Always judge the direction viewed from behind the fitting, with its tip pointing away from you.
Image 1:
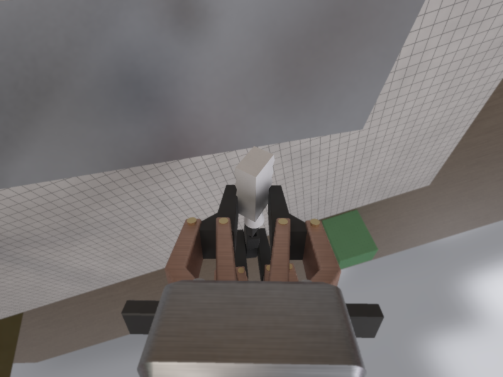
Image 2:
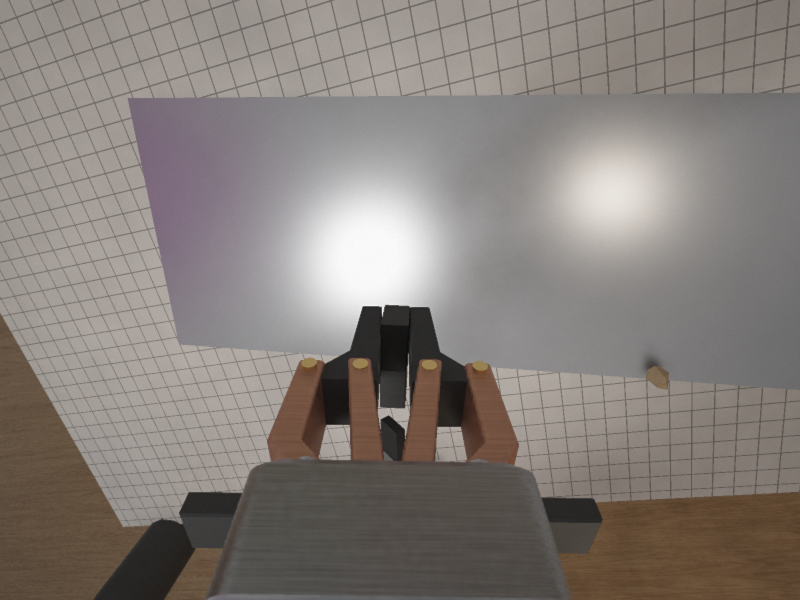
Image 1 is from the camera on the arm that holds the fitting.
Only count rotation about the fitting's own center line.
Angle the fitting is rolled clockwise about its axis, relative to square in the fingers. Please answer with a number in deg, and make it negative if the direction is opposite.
30.6
